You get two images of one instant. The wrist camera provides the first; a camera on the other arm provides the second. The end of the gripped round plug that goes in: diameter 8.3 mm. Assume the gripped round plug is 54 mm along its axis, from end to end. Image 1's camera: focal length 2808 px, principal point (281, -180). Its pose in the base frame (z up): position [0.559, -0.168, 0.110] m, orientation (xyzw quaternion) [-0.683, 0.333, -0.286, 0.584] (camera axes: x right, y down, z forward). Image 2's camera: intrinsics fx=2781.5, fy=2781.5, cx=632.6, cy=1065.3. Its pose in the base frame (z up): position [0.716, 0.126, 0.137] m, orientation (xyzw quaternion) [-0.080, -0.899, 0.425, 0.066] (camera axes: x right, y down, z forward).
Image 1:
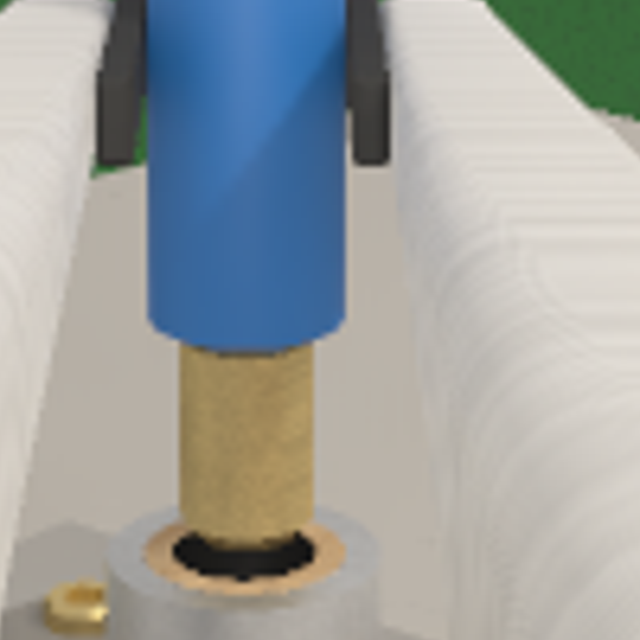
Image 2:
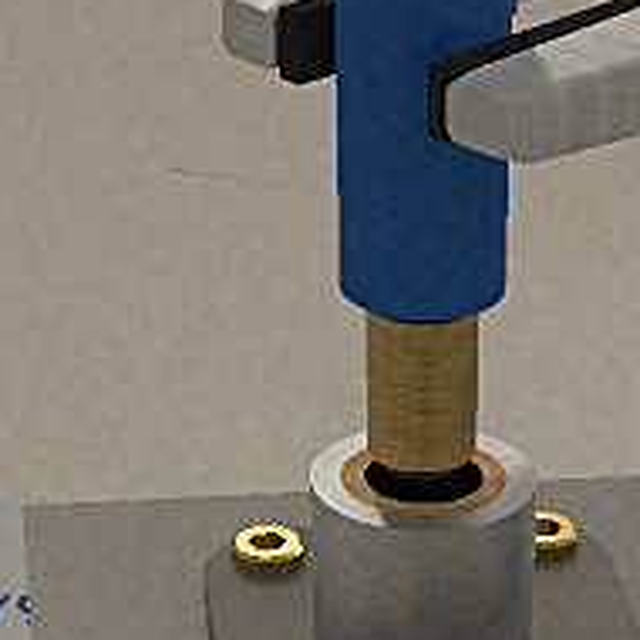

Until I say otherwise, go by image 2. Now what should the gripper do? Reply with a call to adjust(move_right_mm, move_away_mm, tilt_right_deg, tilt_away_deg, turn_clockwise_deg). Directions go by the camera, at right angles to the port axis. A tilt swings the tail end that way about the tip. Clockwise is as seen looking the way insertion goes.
adjust(0.2, 0.0, 0, 0, 0)
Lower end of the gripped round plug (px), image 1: (246, 532)
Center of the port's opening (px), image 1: (244, 551)
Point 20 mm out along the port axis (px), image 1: (244, 242)
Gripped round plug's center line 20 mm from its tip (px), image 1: (246, 222)
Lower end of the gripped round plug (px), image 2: (421, 461)
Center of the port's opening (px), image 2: (423, 476)
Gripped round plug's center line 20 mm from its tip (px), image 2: (423, 205)
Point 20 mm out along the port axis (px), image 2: (425, 222)
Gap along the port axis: 1.2 mm
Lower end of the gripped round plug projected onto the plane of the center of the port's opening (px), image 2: (421, 476)
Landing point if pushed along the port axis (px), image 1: (246, 550)

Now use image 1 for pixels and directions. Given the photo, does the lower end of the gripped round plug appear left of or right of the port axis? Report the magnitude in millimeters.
0.1 mm right

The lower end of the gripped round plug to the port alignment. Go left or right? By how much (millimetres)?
0.1 mm left

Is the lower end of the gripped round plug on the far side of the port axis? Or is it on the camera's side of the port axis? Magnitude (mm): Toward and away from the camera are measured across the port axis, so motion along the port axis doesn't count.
0.1 mm to the far side
